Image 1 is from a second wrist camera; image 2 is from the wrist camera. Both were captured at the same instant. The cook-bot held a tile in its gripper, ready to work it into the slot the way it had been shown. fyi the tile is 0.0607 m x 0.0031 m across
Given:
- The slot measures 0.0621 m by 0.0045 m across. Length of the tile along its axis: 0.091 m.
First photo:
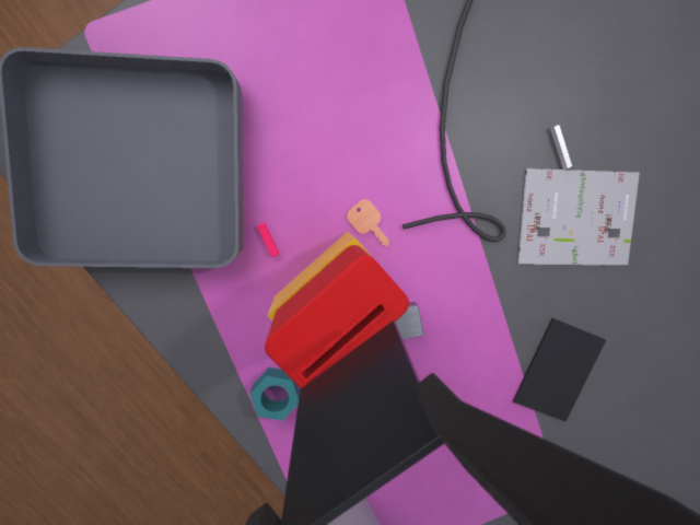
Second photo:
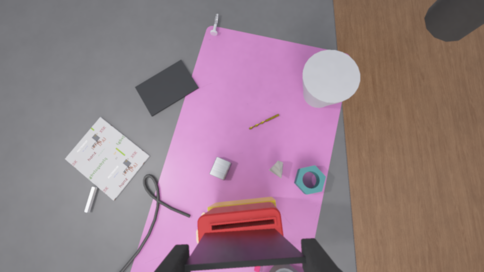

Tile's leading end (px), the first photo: (347, 357)
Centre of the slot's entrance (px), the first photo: (343, 342)
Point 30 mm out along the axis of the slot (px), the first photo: (347, 361)
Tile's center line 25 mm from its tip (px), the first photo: (349, 382)
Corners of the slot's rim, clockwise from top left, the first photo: (301, 374), (380, 304), (385, 309), (306, 379)
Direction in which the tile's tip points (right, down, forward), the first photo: [-0.04, -0.23, 0.97]
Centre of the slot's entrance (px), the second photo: (242, 224)
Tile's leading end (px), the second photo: (240, 232)
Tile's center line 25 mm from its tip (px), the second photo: (241, 238)
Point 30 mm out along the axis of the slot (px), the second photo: (241, 230)
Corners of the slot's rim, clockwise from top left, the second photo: (211, 225), (274, 219), (274, 223), (211, 230)
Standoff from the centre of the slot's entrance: 28.4 mm
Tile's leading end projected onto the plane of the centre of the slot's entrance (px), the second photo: (241, 226)
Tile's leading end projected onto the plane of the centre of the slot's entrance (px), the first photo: (343, 338)
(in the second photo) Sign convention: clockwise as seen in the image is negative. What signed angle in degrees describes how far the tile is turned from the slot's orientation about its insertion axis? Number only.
-3
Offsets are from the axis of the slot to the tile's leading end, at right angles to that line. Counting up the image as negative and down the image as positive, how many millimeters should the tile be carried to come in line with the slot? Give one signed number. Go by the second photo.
-1.5 mm
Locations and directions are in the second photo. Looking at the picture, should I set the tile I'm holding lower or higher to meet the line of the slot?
higher
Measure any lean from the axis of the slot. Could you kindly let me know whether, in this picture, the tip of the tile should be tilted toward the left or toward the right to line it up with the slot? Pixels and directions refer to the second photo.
The tip should be tilted toward the right.
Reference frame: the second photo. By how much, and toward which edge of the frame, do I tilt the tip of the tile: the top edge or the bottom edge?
2° toward the top edge
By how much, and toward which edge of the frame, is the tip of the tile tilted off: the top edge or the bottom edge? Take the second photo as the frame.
2° toward the bottom edge
